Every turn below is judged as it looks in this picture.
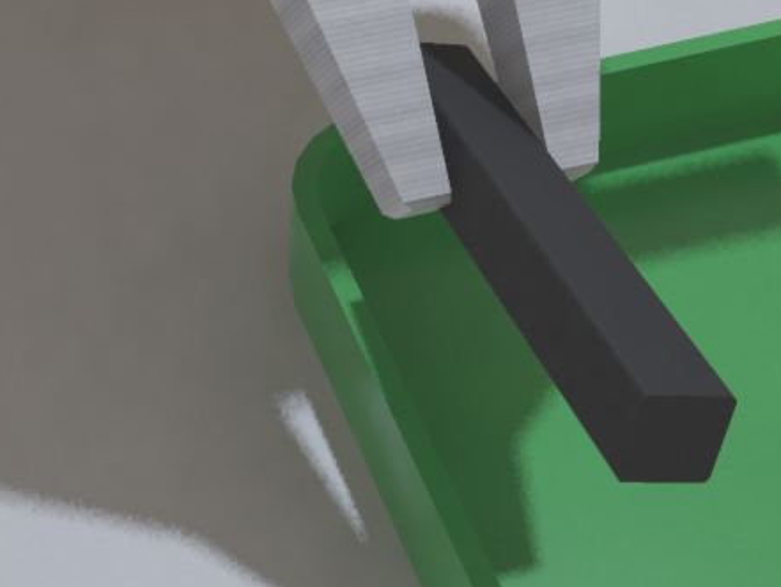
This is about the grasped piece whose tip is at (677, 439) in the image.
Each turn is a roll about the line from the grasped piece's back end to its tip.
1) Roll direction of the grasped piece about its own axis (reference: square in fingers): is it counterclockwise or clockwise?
Clockwise
